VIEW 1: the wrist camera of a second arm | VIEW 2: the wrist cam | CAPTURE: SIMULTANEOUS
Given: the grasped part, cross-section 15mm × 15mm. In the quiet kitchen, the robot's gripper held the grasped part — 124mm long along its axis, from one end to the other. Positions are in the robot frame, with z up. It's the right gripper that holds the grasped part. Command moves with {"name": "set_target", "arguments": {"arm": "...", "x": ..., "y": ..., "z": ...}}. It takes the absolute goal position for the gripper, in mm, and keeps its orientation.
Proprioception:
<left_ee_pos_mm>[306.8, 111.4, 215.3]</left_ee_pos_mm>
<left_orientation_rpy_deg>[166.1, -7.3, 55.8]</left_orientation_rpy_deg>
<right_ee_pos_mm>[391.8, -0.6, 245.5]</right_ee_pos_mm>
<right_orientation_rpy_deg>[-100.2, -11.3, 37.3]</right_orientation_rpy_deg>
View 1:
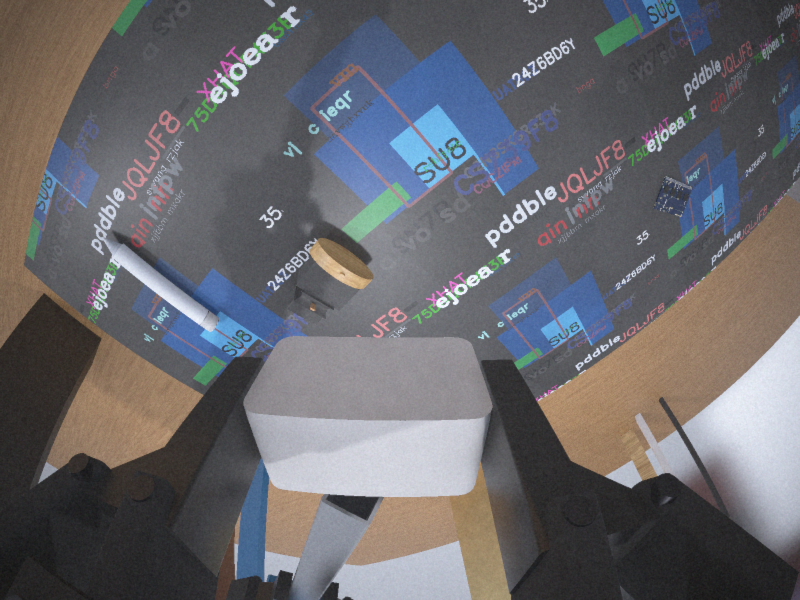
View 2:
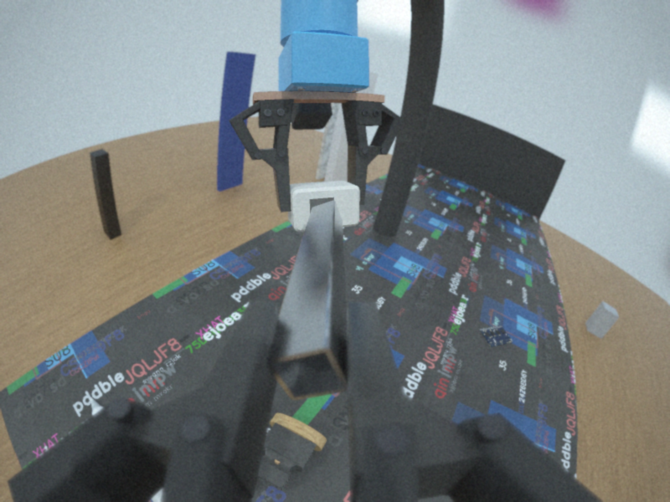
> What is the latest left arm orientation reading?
[166.1, -7.3, 55.8]
